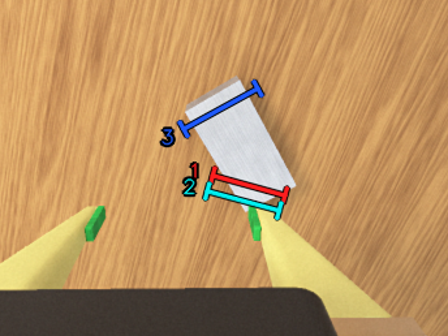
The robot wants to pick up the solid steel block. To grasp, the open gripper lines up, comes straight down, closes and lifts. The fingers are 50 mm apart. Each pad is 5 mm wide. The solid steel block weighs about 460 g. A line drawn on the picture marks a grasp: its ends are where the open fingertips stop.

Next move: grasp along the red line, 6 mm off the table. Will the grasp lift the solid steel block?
No
